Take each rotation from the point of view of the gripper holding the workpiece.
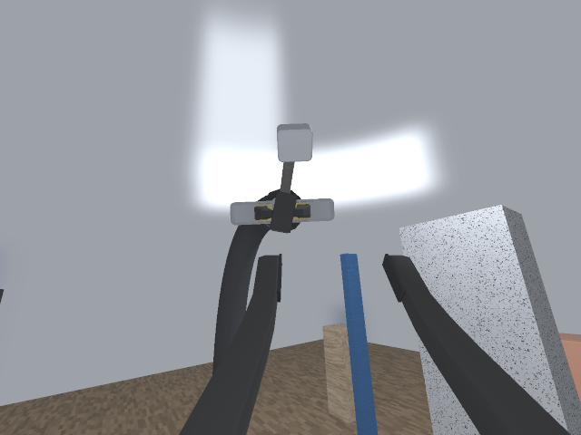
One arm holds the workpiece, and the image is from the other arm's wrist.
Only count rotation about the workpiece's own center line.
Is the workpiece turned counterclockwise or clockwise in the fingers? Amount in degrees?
Counterclockwise, 14°
